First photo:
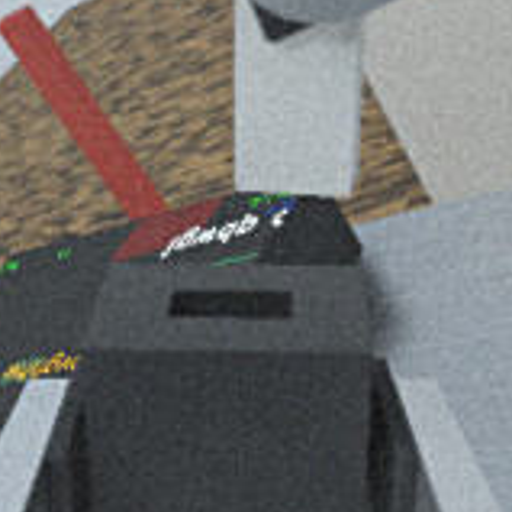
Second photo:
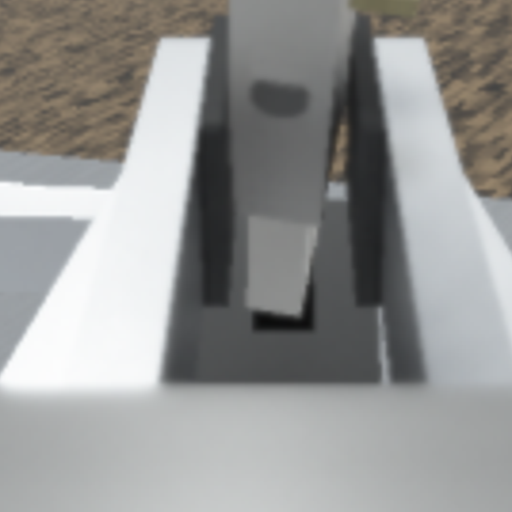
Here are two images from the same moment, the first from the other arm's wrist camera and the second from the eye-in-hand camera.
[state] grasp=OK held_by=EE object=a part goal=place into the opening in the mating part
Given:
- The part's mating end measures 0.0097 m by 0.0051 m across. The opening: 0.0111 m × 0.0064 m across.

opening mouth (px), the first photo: [230, 303]
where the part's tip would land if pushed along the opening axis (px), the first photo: [294, 305]
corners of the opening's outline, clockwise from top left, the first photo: [172, 289], [292, 291], [292, 319], [166, 317]
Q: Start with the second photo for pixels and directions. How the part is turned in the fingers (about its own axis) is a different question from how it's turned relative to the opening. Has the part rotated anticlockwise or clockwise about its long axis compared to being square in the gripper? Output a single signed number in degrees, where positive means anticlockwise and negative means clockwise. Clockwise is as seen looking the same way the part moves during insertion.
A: -10
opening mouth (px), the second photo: [283, 287]
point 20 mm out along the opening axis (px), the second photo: [282, 167]
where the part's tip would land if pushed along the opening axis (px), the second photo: [282, 333]
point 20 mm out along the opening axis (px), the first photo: [229, 72]
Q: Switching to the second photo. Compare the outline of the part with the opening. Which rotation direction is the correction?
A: Counterclockwise
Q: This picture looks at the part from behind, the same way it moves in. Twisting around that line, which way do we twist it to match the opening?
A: Counterclockwise.
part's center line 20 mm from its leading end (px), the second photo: [290, 138]
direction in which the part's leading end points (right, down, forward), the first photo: [0.00, 0.88, 0.47]
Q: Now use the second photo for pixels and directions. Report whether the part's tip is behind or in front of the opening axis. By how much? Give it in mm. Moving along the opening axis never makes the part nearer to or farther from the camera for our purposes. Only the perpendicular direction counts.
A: 6 mm in front
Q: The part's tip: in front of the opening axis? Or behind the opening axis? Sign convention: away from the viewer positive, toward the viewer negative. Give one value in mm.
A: -6
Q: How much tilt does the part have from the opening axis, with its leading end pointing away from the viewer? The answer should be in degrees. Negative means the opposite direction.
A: 0
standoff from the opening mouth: 11 mm
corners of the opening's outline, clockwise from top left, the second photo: [254, 246], [313, 246], [314, 332], [252, 331]
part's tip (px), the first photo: [297, 186]
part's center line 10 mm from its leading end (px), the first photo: [300, 62]
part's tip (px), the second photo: [282, 273]
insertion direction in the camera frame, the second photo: [0.02, 0.64, 0.77]
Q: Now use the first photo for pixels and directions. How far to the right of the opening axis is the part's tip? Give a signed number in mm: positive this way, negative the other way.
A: 6
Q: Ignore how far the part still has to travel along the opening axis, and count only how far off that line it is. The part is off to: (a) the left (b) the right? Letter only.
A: b
